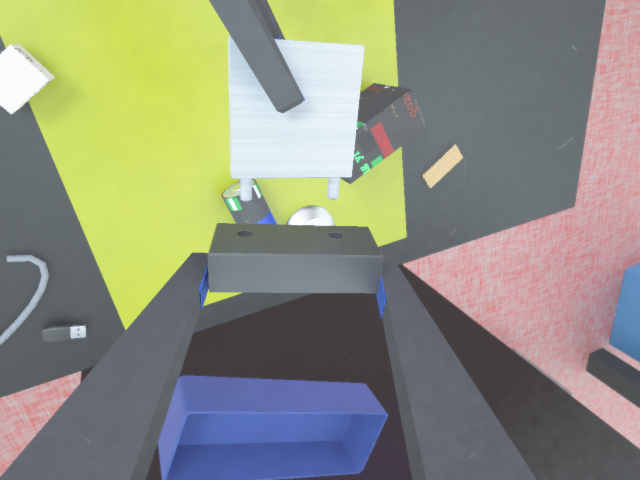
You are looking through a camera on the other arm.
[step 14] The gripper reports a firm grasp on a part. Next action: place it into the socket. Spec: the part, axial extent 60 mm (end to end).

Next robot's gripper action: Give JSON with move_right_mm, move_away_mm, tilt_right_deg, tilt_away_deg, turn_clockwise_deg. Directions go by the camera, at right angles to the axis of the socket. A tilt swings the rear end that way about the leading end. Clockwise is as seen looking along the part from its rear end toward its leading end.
{"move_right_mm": 0.8, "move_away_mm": -12.4, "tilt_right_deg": 0, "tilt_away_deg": 0, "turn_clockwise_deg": 9}
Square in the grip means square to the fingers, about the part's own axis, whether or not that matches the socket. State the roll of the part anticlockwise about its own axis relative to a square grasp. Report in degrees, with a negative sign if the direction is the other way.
18
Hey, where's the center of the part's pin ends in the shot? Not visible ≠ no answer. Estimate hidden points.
(290, 199)
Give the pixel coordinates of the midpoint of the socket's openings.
(290, 234)
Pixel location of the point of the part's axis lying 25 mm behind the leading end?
(292, 138)
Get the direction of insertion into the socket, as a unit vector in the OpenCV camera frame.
[-0.07, 0.91, 0.41]
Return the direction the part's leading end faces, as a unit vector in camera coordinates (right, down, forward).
[-0.07, 0.91, 0.41]
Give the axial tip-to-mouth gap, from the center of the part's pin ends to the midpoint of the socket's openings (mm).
10
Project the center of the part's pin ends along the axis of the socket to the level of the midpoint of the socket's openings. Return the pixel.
(289, 222)
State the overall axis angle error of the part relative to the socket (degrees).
0
